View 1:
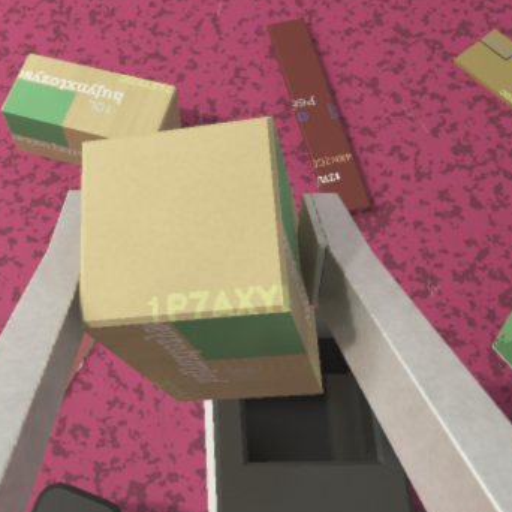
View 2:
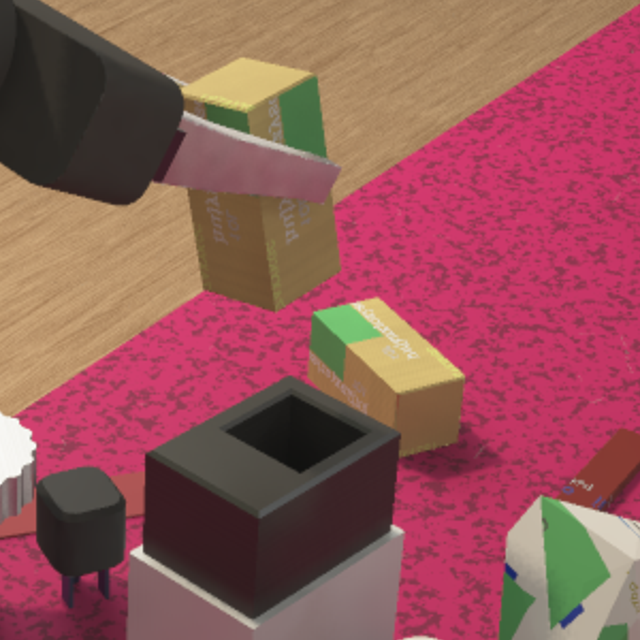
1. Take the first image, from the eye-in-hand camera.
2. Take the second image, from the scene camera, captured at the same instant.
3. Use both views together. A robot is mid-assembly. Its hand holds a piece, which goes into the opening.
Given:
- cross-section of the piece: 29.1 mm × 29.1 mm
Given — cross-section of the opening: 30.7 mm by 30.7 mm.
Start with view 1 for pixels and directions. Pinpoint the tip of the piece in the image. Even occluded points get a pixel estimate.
(244, 327)
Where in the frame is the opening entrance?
(306, 396)
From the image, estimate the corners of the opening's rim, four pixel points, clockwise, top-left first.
(240, 338), (361, 334), (378, 459), (248, 461)
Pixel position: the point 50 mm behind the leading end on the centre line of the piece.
(196, 249)
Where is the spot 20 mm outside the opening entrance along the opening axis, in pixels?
(312, 372)
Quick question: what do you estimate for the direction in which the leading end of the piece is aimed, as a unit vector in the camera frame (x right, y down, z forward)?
[0.27, 0.40, 0.87]
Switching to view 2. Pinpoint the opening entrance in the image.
(295, 429)
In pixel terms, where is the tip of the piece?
(272, 282)
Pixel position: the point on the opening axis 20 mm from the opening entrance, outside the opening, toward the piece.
(299, 373)
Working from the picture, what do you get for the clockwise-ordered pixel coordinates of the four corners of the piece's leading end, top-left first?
(207, 291), (269, 253), (338, 273), (275, 312)
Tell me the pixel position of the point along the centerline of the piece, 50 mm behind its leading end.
(250, 127)
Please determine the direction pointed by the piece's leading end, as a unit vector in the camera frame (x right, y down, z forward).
[0.13, 0.87, 0.47]
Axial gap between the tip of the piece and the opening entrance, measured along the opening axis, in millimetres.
43.4 mm
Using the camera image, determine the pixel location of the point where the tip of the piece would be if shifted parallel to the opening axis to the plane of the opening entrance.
(265, 405)
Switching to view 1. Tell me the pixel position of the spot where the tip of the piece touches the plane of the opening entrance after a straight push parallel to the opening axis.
(243, 385)
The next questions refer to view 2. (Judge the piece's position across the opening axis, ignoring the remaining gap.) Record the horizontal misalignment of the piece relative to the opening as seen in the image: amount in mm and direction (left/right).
9.8 mm left
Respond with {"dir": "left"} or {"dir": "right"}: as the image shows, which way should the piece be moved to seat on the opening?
{"dir": "right"}
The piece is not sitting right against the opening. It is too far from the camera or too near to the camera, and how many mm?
Too far from the camera, by 12.1 mm.
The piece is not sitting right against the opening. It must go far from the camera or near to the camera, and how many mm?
Near to the camera, by 12.1 mm.
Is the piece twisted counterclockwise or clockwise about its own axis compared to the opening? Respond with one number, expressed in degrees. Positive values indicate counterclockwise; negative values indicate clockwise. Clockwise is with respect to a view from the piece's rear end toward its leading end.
0
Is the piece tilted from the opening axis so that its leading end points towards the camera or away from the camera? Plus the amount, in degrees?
towards, 2°
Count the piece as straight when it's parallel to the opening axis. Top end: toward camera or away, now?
away
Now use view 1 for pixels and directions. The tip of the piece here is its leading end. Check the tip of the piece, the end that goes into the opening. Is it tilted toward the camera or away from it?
Away from it
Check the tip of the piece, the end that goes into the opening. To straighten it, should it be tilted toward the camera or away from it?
Toward the camera
